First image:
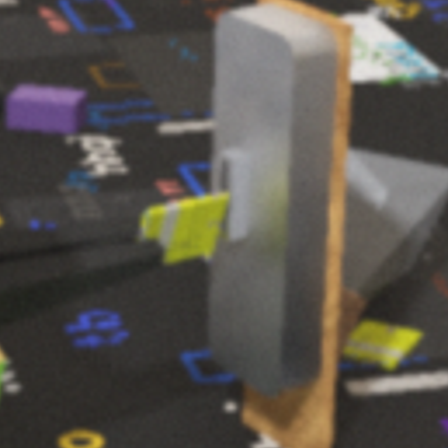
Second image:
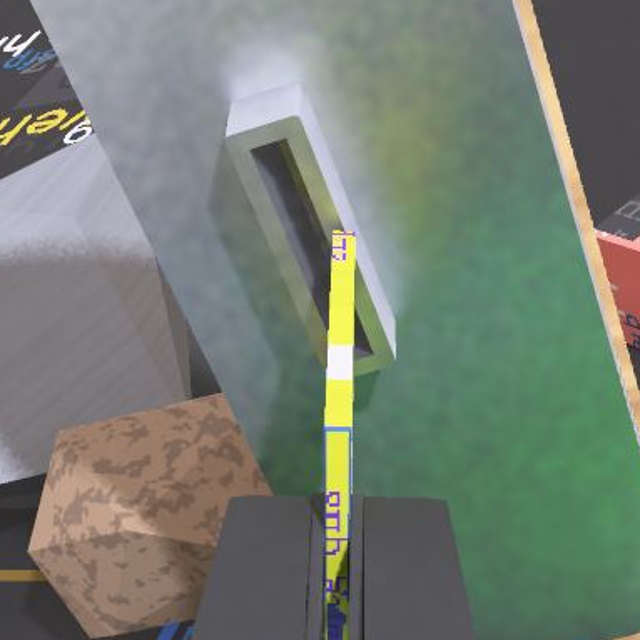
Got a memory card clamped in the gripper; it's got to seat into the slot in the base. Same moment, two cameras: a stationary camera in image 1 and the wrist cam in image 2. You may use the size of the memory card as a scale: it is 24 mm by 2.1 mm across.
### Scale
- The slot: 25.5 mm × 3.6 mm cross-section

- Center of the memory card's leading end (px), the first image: [219, 222]
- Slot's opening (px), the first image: [223, 196]
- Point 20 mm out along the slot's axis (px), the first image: [173, 208]
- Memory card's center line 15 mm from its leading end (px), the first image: [182, 230]
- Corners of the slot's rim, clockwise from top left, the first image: [221, 158], [228, 161], [226, 234], [219, 230]
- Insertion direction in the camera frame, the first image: [0.87, -0.23, 0.43]
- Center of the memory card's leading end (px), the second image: [343, 336]
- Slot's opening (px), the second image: [314, 257]
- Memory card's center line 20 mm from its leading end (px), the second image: [339, 457]
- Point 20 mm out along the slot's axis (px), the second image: [309, 375]
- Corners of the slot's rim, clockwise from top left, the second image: [249, 149], [286, 138], [374, 354], [340, 364]
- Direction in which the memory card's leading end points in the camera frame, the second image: [0.00, -0.60, 0.80]
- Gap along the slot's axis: 1.2 mm
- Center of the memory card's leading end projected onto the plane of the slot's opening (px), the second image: [343, 329]
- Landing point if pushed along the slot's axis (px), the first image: [222, 221]
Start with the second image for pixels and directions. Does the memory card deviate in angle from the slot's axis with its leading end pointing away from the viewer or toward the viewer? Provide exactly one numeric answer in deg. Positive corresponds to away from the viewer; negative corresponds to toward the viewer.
0.8
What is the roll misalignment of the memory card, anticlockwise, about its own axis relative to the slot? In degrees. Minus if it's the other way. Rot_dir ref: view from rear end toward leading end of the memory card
-19.6
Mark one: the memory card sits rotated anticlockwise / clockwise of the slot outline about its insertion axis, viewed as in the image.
clockwise
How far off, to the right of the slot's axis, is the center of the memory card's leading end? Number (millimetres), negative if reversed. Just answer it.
3.1
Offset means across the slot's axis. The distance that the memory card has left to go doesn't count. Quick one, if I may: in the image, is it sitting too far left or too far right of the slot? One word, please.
right
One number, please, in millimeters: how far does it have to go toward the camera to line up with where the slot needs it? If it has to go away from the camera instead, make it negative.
+8.3 mm
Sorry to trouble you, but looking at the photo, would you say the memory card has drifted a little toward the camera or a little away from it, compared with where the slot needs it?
away
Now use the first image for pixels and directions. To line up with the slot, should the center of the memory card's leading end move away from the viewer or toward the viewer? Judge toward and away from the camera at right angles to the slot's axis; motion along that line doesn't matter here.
Toward
